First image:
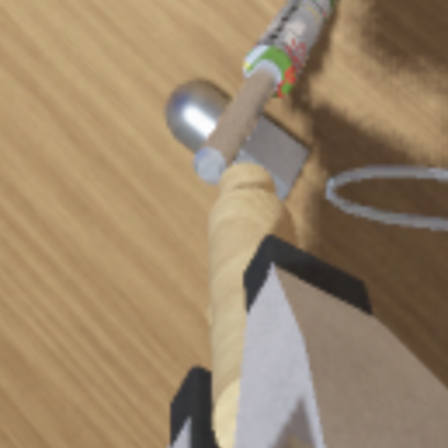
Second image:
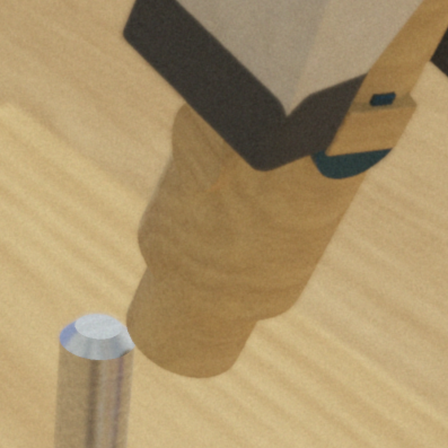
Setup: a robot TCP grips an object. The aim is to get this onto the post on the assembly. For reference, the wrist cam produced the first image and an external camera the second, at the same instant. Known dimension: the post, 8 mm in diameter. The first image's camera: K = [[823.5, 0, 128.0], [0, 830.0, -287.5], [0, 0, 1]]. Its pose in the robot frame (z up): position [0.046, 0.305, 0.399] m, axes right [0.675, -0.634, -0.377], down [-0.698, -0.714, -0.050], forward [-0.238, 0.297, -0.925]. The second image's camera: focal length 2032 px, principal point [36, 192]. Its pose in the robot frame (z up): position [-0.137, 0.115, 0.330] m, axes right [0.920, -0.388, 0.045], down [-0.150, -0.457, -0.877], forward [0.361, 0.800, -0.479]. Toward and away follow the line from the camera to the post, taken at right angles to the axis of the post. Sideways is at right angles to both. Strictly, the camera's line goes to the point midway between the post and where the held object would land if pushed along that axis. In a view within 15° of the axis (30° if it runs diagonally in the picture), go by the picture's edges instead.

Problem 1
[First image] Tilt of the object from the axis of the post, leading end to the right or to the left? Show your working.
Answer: Leading end at [246, 188]
10 mm back along its center line: [250, 221]
If it were straight, that would be at [234, 212]
The difference has a component of 18.2 px to the right
At about 5.38 px/mm, that's 18.2 / 5.38 = 3.4 mm
Its back end leans asin(3.4 / 10) = 20° that way, so its leading end points to the left
Answer: left
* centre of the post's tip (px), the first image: [208, 169]
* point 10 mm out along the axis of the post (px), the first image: [194, 191]
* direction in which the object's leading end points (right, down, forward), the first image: [0.07, -0.09, 0.99]
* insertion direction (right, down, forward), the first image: [0.38, 0.05, 0.92]
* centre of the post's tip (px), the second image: [98, 326]
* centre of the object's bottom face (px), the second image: [182, 333]
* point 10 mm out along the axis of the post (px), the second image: [104, 243]
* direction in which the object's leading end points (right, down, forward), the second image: [-0.28, 0.70, 0.66]
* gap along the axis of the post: 2.3 mm
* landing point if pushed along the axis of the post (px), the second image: [180, 352]
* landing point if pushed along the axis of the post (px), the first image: [249, 183]
